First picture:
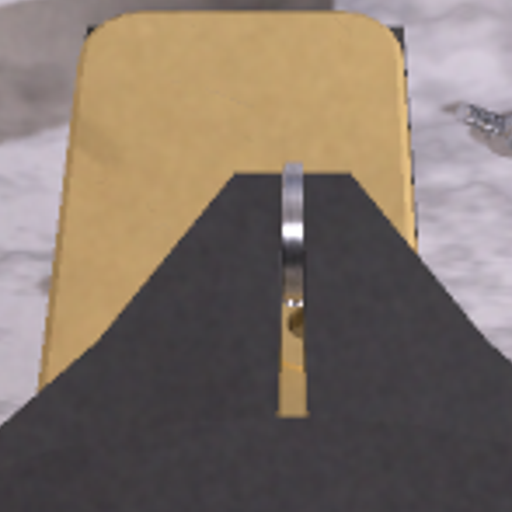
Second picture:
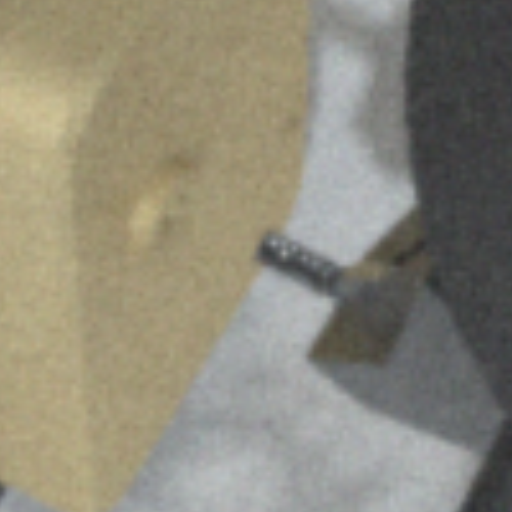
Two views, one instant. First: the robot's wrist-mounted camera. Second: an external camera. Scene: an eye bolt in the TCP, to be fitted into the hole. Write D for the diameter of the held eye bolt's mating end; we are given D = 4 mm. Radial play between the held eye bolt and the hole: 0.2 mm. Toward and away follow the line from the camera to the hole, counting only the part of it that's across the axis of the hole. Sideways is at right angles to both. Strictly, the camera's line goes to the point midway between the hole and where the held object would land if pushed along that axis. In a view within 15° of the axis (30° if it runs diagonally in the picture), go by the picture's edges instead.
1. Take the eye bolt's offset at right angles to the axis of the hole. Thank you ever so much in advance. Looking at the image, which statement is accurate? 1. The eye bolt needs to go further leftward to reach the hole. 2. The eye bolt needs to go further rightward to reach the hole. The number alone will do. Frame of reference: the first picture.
2
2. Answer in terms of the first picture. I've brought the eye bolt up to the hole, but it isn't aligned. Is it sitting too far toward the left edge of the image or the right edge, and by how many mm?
The left edge, 1.5 mm
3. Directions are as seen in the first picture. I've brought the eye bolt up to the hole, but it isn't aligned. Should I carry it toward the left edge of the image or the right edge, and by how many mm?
The right edge, 1.5 mm
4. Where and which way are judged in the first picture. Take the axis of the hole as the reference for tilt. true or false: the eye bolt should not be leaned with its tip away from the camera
false
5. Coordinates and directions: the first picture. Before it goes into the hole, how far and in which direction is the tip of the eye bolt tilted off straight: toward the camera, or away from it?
4.8° toward the camera
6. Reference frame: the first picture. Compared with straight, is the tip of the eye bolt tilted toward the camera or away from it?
The tip is tilted 4.8° toward the camera.
